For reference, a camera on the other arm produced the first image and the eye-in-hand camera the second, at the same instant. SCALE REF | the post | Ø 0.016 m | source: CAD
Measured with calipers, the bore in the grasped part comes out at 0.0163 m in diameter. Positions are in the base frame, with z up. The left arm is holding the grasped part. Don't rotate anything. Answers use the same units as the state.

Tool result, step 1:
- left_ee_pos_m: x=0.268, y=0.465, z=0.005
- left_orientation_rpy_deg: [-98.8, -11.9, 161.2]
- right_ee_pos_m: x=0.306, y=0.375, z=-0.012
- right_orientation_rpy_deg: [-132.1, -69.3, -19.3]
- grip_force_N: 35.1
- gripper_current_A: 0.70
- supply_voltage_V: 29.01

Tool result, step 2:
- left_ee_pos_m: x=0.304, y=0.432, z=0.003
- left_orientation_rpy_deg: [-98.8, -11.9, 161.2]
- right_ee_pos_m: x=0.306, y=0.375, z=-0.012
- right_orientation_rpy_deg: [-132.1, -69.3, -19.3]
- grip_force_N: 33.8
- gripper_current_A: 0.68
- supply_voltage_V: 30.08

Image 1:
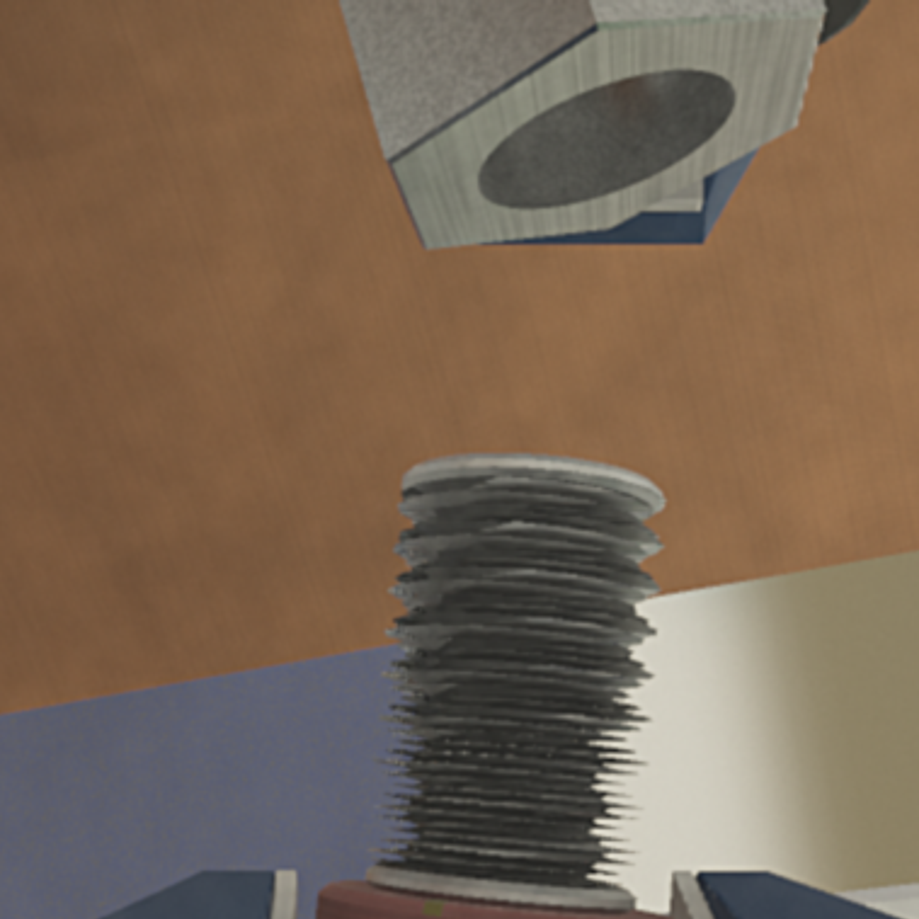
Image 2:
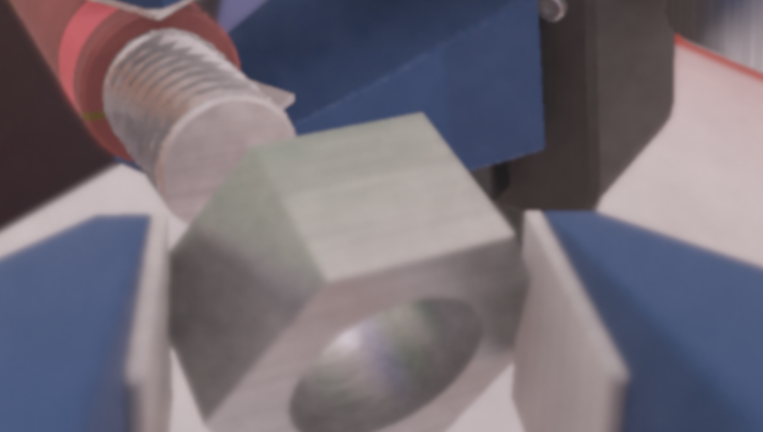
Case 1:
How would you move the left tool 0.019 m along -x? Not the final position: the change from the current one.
x=-0.019, y=0.000, z=0.000

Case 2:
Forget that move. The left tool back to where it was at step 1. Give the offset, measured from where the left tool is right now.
x=-0.036, y=0.033, z=0.002
